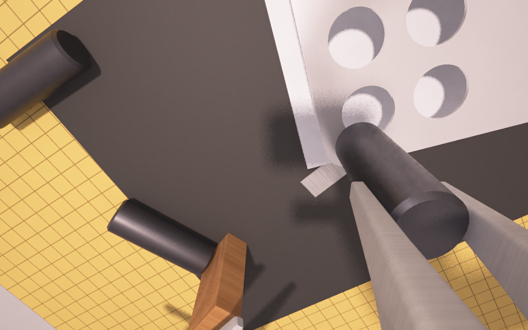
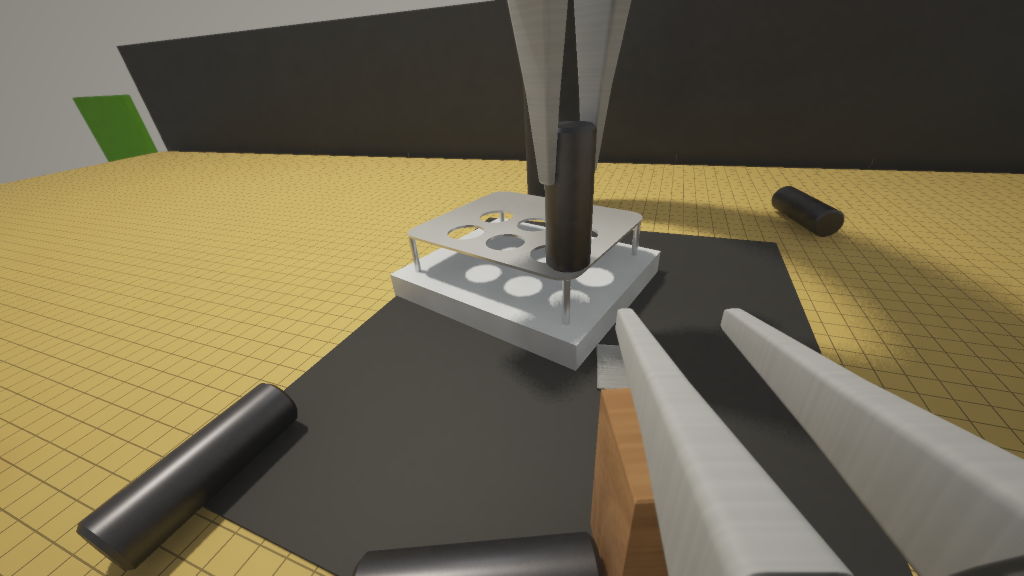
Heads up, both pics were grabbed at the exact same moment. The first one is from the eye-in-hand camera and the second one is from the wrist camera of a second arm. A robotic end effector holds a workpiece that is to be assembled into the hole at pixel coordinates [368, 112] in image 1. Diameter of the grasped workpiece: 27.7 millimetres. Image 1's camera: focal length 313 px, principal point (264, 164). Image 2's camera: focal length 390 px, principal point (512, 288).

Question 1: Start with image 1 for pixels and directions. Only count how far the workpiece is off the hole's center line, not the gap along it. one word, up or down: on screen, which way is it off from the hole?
down

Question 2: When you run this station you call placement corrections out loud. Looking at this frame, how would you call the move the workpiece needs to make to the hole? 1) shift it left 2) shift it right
2
